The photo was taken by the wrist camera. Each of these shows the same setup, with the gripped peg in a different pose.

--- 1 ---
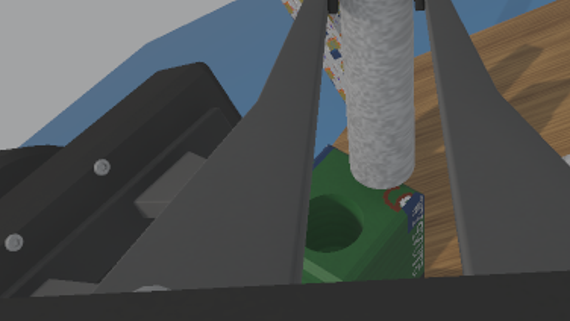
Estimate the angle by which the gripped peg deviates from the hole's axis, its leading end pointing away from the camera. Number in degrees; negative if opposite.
0
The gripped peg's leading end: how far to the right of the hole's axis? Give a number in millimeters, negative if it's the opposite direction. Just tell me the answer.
+12
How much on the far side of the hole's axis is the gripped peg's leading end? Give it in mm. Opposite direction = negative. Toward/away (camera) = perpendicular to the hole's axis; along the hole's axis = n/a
+11
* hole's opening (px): (328,222)

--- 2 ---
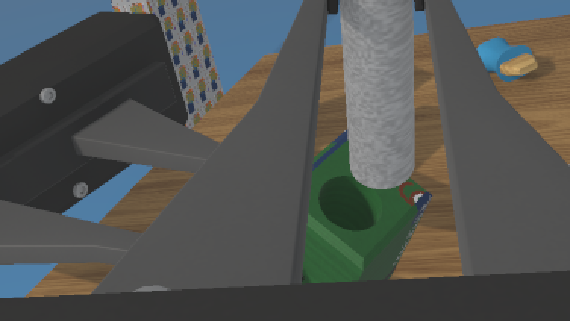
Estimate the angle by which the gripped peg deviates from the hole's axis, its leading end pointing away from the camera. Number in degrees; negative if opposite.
+6
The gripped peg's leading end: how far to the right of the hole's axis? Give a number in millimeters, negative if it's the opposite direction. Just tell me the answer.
+3
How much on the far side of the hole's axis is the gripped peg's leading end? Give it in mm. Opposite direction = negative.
+1
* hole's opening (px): (350,202)

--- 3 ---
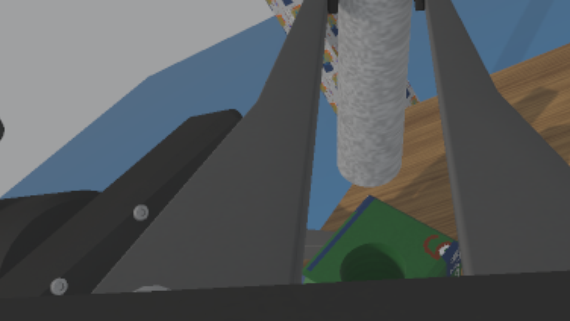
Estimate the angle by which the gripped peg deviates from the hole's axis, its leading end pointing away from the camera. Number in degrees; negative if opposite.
+3
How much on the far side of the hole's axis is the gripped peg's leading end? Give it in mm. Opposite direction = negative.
+10
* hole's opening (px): (373,270)

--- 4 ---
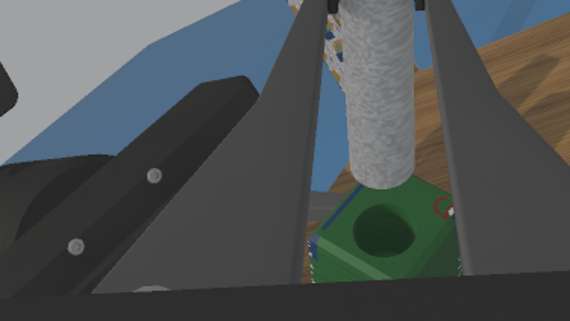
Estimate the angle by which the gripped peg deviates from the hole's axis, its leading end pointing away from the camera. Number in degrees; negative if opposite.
0
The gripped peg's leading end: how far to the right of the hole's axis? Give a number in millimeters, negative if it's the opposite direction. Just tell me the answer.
0
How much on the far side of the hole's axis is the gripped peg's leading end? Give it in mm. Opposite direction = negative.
0
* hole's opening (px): (384,230)

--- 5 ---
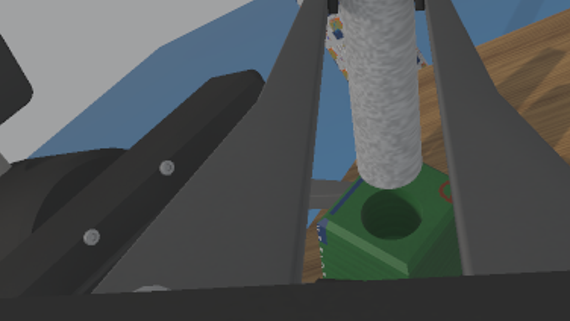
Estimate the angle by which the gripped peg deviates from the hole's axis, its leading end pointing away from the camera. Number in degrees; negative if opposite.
0
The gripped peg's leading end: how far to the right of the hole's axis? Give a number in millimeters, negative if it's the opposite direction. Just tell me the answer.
0
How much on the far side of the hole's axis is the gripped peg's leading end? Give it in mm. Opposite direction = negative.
-6
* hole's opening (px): (391,213)

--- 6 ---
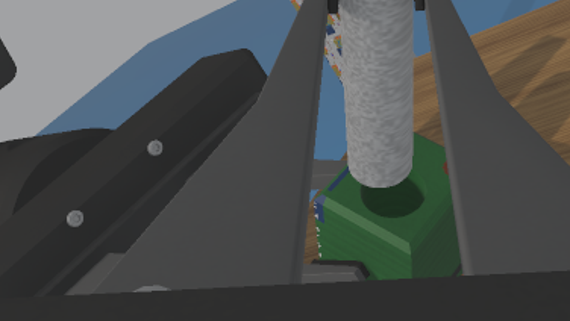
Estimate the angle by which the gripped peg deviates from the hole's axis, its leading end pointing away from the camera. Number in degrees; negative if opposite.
+1
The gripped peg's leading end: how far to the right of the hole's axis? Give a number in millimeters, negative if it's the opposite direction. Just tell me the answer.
-3
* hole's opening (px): (393,190)
